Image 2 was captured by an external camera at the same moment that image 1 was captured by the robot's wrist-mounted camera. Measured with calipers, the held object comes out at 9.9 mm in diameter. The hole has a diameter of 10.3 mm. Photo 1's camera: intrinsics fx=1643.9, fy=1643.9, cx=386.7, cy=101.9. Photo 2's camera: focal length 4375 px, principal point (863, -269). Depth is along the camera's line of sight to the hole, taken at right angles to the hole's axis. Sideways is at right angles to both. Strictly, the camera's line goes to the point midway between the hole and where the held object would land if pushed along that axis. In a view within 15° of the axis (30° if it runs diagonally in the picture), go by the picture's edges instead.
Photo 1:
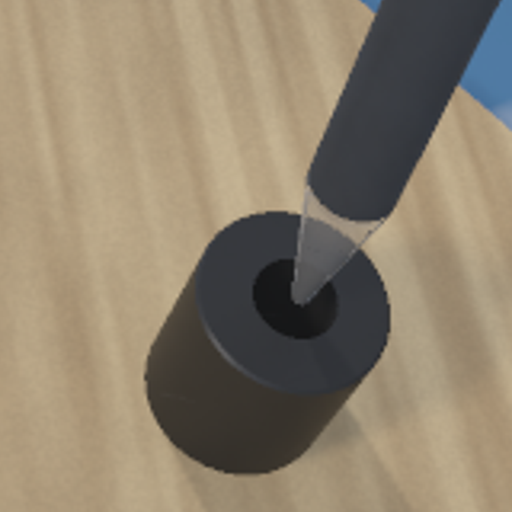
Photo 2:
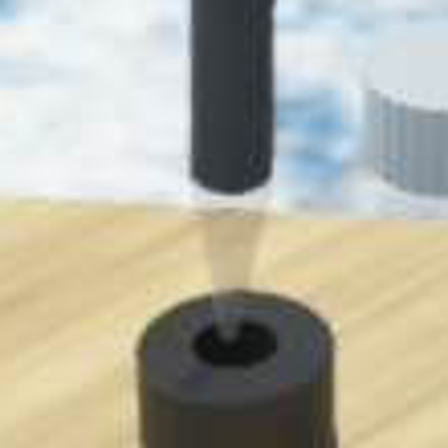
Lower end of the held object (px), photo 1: (300, 297)
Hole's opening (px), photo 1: (295, 298)
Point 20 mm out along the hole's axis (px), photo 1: (355, 209)
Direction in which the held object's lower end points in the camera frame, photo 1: [-0.29, 0.63, 0.72]
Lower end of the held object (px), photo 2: (229, 335)
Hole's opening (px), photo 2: (235, 344)
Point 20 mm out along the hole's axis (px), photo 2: (230, 203)
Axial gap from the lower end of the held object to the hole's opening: 2 mm
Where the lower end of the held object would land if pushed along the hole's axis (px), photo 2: (229, 346)
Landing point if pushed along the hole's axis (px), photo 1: (296, 304)
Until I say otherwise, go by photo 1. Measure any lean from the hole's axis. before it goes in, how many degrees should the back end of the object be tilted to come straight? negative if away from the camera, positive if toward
+2°
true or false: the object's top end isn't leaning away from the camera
false
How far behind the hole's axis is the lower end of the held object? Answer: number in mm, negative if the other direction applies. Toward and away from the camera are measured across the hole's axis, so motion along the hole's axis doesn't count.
-1
